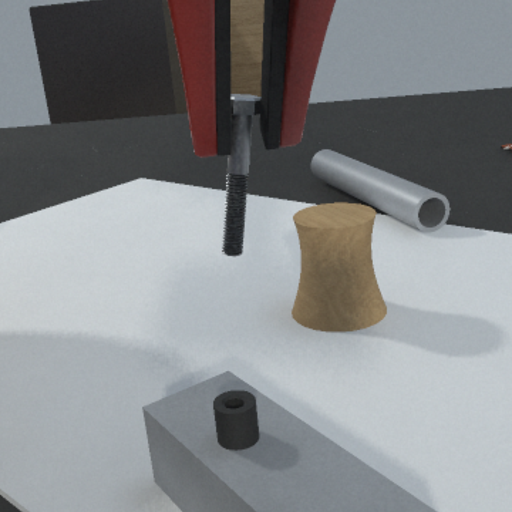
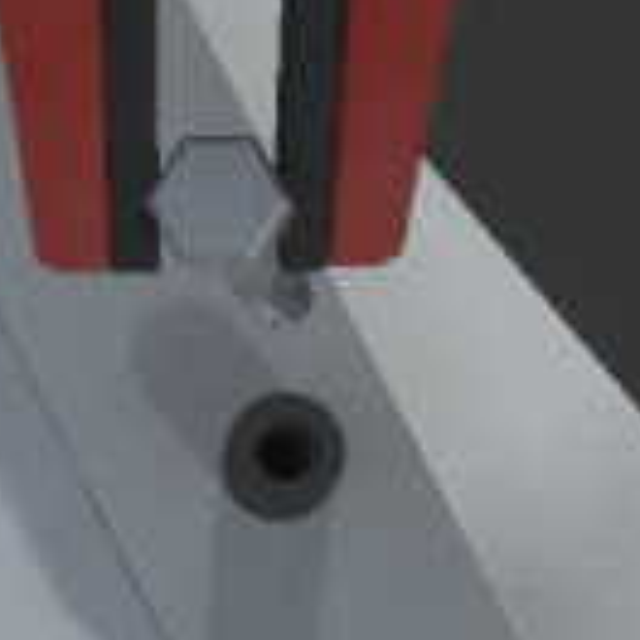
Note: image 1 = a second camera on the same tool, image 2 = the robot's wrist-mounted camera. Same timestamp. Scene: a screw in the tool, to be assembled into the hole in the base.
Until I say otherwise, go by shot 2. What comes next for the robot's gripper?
Tilt the screw's top 9.5° right, pivoting on its bottom. Shift the screw 0.2 cm right and 0.5 cm down in the image. Then push it straight in.

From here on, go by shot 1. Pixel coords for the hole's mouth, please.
(234, 401)

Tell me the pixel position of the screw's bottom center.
(232, 253)

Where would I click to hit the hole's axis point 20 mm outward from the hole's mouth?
(224, 315)

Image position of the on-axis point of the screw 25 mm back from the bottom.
(241, 117)

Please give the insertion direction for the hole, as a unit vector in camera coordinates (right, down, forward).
[0.10, 0.93, 0.35]

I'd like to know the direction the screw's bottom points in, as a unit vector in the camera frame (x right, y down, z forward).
[-0.06, 0.94, 0.32]

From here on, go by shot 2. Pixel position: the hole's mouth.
(285, 451)

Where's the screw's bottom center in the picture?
(280, 298)

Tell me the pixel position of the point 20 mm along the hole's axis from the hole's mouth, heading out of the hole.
(303, 417)

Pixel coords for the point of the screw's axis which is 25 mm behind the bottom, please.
(226, 213)

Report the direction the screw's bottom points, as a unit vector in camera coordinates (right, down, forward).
[0.16, 0.03, 0.99]

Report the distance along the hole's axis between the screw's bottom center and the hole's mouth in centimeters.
3.5 cm

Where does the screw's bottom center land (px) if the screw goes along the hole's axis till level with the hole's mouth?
(254, 381)

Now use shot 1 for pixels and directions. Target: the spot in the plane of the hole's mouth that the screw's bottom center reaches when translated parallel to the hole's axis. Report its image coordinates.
(249, 413)

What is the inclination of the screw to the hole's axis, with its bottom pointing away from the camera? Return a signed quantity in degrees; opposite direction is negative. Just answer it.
-1.1
